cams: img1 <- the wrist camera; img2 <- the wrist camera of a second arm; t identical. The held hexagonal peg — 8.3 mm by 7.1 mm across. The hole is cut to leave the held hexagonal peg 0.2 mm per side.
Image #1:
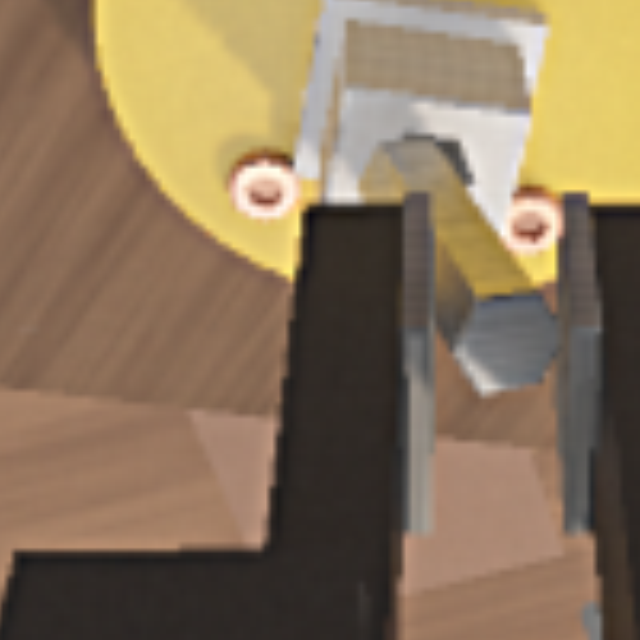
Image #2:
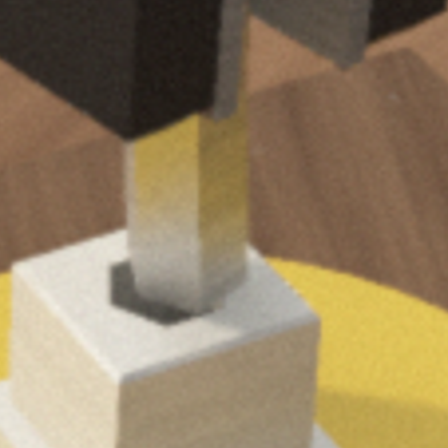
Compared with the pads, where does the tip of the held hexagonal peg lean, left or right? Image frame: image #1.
Left

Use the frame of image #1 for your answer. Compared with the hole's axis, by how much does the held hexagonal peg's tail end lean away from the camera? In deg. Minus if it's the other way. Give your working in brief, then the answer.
Tip at (405, 179)
20 mm back along its center line: (472, 284)
If it were straight, that would be at (413, 328)
The difference has a component of 34.1 px toward the camera
At about 11.58 px/mm, that's 34.1 / 11.58 = 2.9 mm
Its tail end leans asin(2.9 / 20) = 8° that way, so its tip points away from the camera
So: -8

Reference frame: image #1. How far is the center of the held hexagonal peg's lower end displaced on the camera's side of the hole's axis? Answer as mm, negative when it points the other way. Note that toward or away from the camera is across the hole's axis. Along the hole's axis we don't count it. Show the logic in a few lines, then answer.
Image #1: tip at (405, 179), hole at (423, 174)
Image #2: tip at (187, 267), hole at (166, 286)
Let g be the gap along the axis, d the offset away from image #1's camera, and s the offset to the right in image #1
s ≈ -1.5 mm
In image #1 it looks 0.2 mm out along the axis: 0.53 g + 0.85 d + 0.01 s = 0.2
In image #2 it looks 1.4 mm out along the axis: 0.79 g + 0.42 d - 0.44 s = 1.4
Solving: g = 1.2 mm, d = -0.5 mm
So: 0.5

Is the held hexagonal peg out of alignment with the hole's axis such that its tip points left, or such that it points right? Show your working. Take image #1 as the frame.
Tip at (405, 179)
20 mm back along its center line: (472, 284)
If it were straight, that would be at (413, 328)
The difference has a component of 61.6 px right
At about 14.11 px/mm, that's 61.6 / 14.11 = 4.4 mm
Its tail end leans asin(4.4 / 20) = 13° that way, so its tip points left
So: Left

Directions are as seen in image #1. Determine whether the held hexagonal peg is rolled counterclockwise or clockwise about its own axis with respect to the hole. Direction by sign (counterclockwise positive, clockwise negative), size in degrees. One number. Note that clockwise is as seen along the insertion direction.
11

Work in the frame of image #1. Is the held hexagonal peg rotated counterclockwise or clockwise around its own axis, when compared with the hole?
Counterclockwise

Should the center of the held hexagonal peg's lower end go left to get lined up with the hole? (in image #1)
No

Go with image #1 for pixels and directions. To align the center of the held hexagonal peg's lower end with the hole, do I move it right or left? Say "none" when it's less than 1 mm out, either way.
Right
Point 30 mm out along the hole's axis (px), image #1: (441, 411)
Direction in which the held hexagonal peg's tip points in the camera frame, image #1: [-0.27, -0.29, 0.92]
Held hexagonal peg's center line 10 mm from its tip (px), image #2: (185, 169)
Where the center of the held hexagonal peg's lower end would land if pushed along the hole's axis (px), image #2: (186, 280)
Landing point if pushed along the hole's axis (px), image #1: (404, 172)
